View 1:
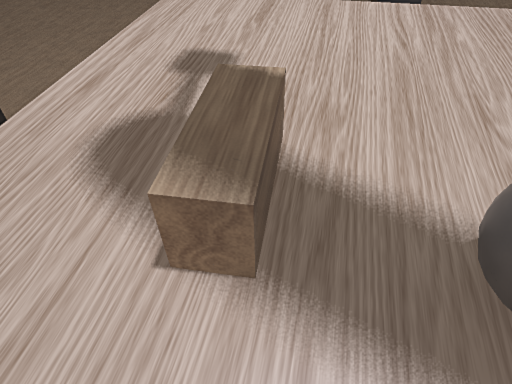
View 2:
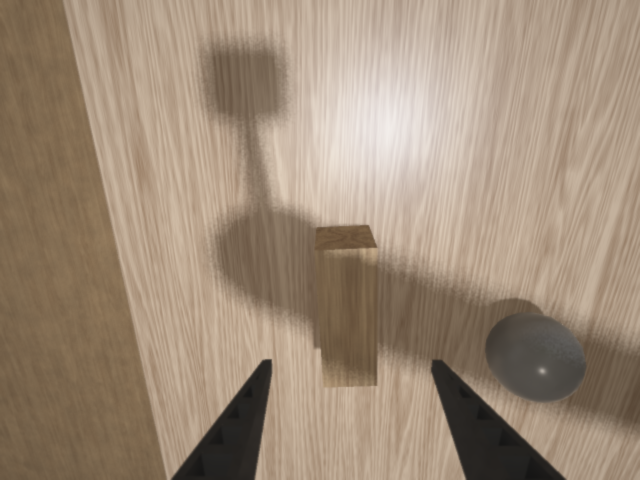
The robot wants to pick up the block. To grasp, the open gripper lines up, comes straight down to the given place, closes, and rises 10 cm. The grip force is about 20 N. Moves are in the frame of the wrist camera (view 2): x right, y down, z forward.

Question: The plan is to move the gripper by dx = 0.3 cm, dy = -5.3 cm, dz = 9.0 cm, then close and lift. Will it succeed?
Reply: Yes.

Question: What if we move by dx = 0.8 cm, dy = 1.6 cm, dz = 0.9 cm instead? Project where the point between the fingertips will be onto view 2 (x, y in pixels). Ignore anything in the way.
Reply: (367, 395)

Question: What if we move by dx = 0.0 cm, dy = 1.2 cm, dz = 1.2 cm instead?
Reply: (349, 383)

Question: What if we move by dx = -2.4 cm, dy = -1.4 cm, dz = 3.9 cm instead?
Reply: (299, 312)

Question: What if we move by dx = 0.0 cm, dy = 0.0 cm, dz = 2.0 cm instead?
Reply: (347, 350)
